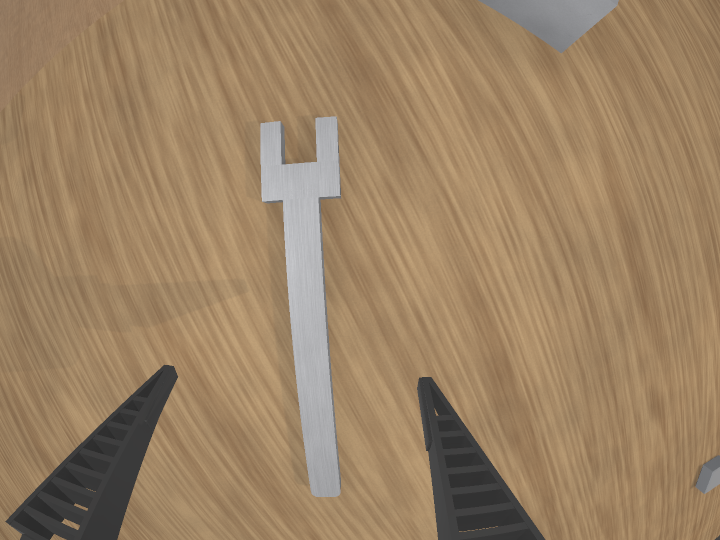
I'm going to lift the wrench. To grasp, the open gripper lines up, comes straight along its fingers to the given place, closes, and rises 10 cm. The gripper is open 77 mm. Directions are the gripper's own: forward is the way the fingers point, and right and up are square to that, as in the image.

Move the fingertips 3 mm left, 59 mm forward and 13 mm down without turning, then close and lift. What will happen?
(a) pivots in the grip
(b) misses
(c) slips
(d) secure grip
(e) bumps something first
d
